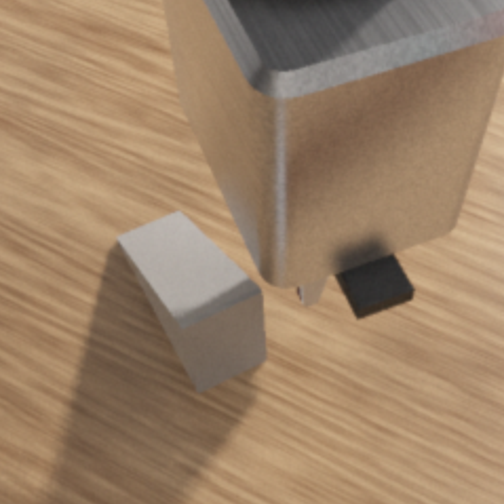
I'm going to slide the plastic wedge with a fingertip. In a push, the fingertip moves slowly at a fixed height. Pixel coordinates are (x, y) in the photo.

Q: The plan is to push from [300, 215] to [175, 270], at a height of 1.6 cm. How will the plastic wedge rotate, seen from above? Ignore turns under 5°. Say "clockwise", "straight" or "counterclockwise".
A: counterclockwise

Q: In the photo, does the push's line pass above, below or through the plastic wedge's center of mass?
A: Above it

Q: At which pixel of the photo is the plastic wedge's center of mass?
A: [196, 297]

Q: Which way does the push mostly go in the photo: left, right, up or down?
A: left
